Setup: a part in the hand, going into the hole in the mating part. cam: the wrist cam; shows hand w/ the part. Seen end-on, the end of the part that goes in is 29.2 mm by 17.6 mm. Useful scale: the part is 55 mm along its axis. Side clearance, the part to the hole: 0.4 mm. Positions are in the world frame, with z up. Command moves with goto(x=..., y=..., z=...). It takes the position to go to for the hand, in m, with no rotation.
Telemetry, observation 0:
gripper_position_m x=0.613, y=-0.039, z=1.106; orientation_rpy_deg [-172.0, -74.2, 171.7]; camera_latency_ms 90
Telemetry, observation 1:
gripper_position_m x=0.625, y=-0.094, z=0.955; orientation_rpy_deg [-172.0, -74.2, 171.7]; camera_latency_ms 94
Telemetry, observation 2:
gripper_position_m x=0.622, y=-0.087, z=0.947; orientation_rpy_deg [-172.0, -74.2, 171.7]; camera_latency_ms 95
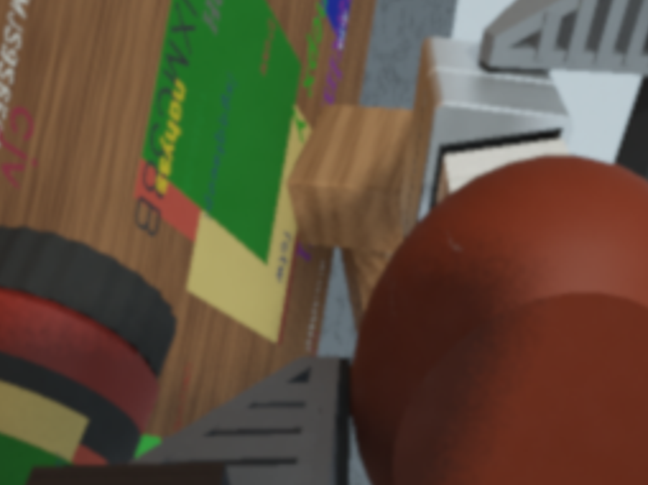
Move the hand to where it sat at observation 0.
goto(x=0.613, y=-0.039, z=1.106)
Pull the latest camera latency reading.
95 ms
